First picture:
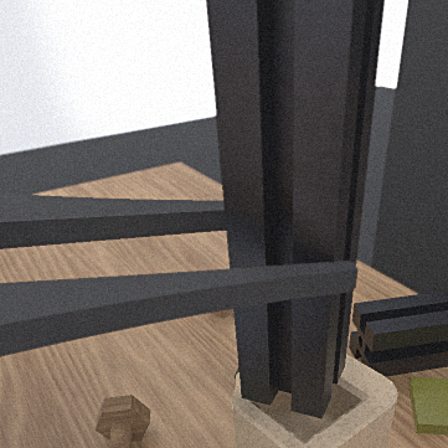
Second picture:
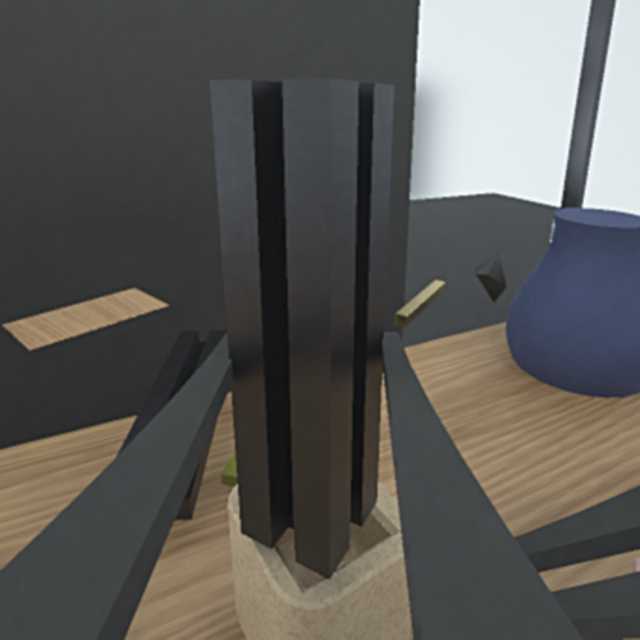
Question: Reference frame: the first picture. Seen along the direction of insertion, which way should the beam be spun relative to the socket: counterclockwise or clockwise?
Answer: It should be spun clockwise.
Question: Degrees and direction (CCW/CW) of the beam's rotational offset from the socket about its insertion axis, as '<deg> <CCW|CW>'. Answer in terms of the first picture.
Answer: 27 CCW
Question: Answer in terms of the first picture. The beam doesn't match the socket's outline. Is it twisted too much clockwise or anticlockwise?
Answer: anticlockwise
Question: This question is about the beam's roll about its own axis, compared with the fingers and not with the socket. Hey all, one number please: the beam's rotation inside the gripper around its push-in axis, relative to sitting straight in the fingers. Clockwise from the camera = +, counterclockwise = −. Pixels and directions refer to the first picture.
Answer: 28°
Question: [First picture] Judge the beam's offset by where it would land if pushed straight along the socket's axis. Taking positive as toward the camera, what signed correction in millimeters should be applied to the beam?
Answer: +2.5 mm
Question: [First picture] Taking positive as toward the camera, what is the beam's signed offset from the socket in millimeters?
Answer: -2.5 mm
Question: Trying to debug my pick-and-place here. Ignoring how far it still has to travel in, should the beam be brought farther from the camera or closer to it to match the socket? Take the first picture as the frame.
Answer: Closer
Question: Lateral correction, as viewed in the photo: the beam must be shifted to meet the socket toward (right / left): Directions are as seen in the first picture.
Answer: Right
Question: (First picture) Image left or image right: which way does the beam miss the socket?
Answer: Image left
